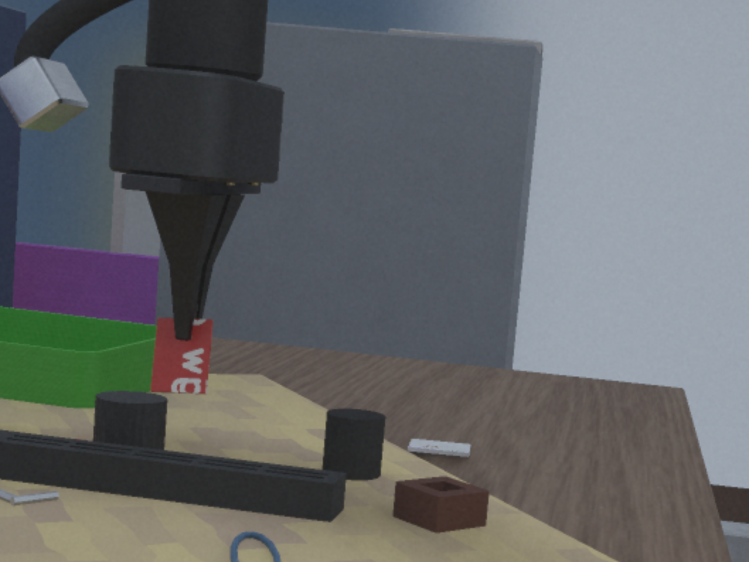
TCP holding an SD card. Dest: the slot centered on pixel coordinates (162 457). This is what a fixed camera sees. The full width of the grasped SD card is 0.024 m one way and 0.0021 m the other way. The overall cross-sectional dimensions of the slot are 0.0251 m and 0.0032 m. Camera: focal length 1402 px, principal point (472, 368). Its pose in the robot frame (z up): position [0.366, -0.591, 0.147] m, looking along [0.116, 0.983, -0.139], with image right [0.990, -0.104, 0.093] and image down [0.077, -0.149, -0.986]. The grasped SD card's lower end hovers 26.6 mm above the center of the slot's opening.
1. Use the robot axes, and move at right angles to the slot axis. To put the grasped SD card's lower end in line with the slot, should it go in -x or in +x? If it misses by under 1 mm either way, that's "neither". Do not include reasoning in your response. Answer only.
-x
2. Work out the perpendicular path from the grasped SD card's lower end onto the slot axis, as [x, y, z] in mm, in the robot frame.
[-4.0, -7.9, 0.0]
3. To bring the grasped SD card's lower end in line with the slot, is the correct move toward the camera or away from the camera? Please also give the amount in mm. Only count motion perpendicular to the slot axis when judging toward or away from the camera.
Unclear from this view: somewhere between 18.0 mm toward and 6.0 mm toward. A closer look or another angle would help.
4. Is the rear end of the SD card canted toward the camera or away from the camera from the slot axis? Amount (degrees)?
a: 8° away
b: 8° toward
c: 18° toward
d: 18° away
d
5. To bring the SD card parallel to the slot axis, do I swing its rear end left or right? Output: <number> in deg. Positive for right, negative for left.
-2
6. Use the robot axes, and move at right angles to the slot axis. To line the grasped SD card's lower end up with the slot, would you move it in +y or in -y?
-y
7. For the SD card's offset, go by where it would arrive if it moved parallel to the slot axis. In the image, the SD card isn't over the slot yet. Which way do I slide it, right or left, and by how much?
Left, 4.8 mm
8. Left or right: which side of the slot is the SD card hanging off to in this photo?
right
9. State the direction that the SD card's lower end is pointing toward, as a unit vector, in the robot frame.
[0.00, -0.31, -0.95]
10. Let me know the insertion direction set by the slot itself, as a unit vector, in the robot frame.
[0.00, 0.00, -1.00]
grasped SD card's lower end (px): (178, 392)
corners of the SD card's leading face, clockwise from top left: (150, 391), (205, 393), (206, 394), (152, 392)
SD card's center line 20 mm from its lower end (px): (182, 346)
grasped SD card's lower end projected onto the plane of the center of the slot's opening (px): (174, 454)
